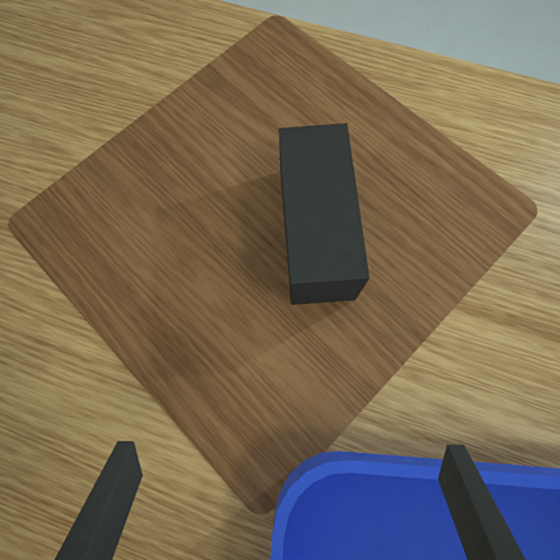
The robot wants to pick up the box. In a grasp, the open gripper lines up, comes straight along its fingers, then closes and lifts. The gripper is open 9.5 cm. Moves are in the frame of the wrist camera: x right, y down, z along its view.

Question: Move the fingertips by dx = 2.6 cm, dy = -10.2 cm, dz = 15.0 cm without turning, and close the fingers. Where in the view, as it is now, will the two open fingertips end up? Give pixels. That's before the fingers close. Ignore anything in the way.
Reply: (253, 214) and (391, 214)

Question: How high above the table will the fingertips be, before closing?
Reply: 5.9 cm

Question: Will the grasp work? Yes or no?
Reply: Yes
